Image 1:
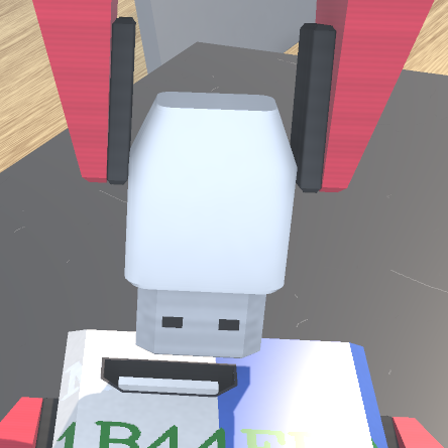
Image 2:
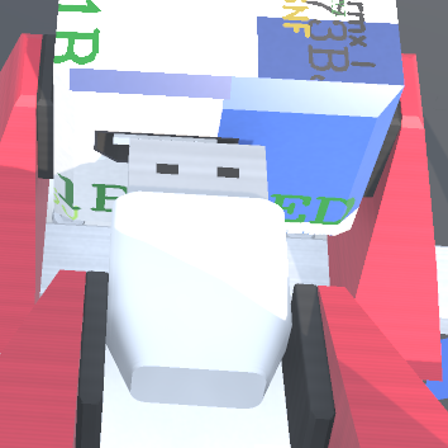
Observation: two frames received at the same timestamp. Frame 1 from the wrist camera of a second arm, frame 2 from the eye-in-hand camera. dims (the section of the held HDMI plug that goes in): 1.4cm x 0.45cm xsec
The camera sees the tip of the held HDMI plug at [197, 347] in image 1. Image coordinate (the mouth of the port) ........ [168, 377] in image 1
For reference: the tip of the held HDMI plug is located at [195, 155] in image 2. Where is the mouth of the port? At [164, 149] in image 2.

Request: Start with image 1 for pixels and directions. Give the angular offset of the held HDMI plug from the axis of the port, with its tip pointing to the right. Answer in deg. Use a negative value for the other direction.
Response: 1

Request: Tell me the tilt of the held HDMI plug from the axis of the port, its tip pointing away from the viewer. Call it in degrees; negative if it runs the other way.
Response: -9

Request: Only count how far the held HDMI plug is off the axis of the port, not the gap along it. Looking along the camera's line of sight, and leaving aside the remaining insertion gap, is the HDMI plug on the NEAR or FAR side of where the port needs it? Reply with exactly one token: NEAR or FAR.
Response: FAR

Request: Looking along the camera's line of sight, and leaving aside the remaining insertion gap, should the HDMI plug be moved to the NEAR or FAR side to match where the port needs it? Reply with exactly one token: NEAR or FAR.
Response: NEAR

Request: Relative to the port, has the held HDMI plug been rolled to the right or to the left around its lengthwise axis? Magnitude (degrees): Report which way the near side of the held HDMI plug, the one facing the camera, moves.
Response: 0°

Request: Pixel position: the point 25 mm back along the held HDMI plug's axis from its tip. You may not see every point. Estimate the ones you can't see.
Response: [213, 134]

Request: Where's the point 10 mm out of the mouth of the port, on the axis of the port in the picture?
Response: [174, 306]

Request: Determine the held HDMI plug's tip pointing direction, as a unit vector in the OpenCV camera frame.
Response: [-0.02, 0.90, 0.44]

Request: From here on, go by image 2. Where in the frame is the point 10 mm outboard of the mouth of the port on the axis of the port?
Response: [162, 229]

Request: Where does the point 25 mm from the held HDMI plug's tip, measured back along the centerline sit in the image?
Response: [197, 354]

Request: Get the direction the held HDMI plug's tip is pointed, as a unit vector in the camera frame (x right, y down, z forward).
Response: [0.07, -0.72, 0.69]

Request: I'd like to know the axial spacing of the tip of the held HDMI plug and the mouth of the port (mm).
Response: 2.3 mm

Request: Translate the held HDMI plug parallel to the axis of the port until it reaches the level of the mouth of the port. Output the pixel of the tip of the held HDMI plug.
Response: [195, 136]

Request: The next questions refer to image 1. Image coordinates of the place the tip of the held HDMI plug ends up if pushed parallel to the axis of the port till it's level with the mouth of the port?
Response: [195, 363]
